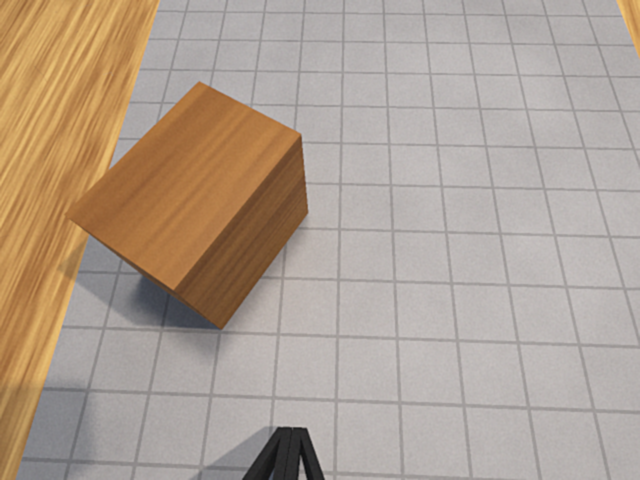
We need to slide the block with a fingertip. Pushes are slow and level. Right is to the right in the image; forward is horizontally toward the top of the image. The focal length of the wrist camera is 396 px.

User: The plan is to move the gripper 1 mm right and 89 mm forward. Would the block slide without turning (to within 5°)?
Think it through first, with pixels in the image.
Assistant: The push goes from (292, 435) to (300, 177).
In the image, it goes mostly up.
The center of mass is at (211, 213). Projected to the push's height, it's at (223, 235).
The push's line passes right of the center of mass.
Pushing up, right of the center of mass, turns it counterclockwise.
Answer: No.

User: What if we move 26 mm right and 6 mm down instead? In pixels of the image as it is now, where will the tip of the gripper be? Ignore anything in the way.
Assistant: (378, 434)

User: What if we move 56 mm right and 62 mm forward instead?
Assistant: (455, 240)
